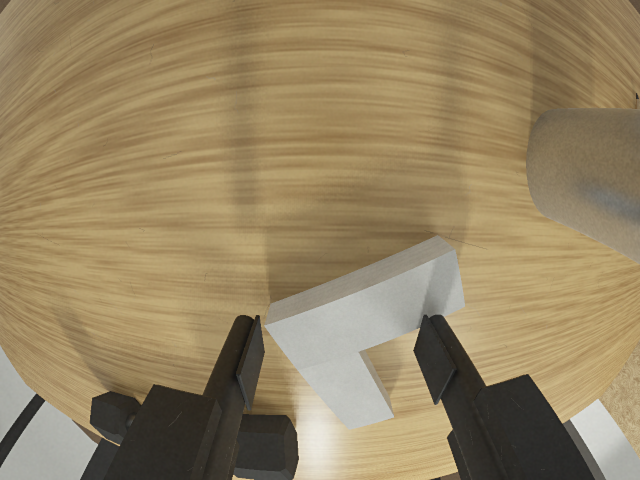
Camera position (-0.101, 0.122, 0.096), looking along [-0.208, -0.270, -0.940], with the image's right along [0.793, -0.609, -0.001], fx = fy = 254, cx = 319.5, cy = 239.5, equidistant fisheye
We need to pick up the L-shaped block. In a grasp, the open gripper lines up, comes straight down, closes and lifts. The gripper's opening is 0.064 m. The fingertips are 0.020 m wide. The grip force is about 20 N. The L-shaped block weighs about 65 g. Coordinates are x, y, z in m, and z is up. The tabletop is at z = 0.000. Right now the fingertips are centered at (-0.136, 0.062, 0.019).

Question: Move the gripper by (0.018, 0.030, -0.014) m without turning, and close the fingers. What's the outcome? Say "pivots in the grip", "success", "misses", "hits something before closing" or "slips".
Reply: hits something before closing

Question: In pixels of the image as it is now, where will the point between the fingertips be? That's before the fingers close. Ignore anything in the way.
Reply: (332, 242)

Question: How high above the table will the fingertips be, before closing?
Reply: 0.006 m

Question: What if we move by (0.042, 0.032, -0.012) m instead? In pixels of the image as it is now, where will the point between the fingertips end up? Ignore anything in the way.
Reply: (382, 202)
